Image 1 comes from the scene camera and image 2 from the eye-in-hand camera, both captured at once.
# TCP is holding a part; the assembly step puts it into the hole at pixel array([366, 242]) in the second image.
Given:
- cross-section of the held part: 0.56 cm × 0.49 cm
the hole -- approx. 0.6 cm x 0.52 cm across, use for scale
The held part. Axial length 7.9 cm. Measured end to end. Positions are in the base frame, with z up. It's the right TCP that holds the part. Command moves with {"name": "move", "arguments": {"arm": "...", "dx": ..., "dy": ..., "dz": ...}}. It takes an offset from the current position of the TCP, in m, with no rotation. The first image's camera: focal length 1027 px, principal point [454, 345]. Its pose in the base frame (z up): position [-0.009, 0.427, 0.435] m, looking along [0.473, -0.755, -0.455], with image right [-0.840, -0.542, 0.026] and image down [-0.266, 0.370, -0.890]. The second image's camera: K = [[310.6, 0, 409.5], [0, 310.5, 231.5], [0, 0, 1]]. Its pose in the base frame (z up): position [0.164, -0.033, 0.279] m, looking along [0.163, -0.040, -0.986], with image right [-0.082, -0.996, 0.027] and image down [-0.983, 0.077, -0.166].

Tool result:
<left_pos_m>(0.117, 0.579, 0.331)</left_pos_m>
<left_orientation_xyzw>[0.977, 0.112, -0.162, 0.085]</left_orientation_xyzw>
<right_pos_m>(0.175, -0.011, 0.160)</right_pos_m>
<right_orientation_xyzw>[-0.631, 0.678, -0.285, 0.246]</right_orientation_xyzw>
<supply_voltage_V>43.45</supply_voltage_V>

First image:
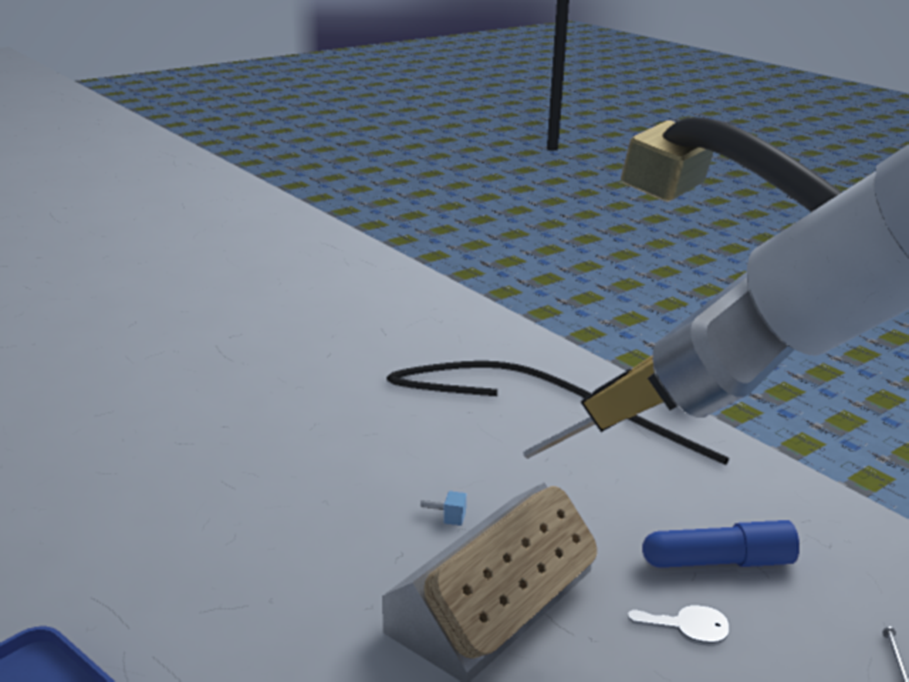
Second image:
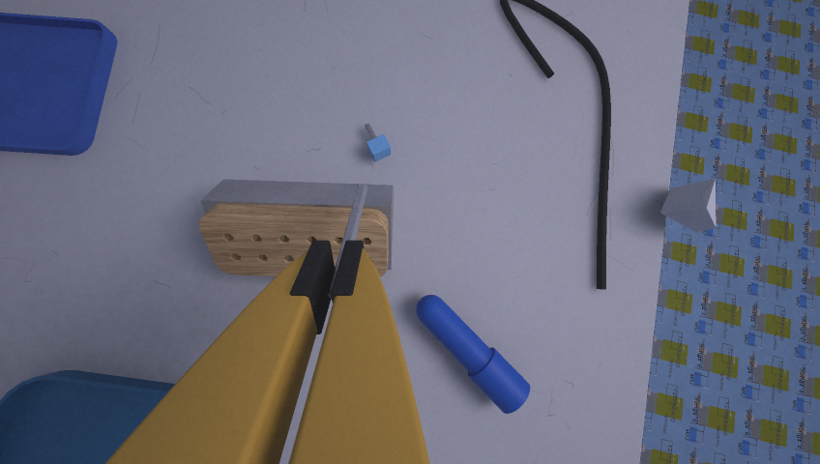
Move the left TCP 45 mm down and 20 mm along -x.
{"name": "move", "arguments": {"arm": "left", "dx": -0.020, "dy": 0.000, "dz": -0.045}}
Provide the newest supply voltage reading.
43.45 V
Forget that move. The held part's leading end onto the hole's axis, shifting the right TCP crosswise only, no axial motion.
{"name": "move", "arguments": {"arm": "right", "dx": -0.027, "dy": 0.003, "dz": -0.028}}
